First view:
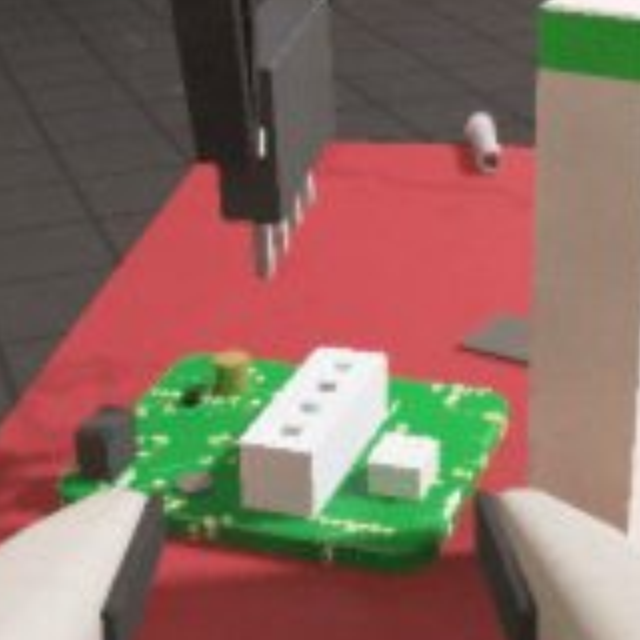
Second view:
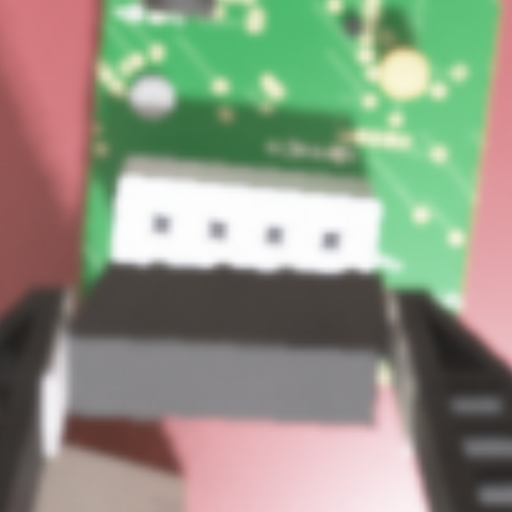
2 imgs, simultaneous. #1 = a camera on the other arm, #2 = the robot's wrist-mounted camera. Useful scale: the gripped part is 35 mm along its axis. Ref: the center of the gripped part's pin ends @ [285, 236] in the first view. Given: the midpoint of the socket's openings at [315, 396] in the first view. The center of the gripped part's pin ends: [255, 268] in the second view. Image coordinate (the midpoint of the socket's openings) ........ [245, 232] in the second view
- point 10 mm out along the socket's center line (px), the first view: [313, 339]
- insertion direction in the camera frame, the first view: [0.03, 0.91, 0.40]
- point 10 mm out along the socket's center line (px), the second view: [246, 255]
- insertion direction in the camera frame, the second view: [0.00, -0.21, 0.98]
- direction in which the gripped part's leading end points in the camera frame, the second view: [0.12, -0.21, 0.97]
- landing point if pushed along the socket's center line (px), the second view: [252, 203]
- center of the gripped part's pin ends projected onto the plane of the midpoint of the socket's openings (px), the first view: [291, 391]
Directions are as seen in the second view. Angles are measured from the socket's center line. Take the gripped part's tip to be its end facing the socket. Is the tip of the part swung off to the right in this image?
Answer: Yes.
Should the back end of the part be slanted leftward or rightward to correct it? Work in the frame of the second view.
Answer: It should be slanted rightward.
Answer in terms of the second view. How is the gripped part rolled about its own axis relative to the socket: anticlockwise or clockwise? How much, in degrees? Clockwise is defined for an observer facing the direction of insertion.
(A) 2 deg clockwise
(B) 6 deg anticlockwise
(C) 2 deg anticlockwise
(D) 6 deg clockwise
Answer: B
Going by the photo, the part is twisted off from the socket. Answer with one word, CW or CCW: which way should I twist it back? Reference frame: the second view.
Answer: CW
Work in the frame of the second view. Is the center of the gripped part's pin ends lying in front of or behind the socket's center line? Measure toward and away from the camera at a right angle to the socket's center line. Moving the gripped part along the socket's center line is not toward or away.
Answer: in front
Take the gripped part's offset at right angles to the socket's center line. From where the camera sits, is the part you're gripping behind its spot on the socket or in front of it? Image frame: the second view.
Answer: In front
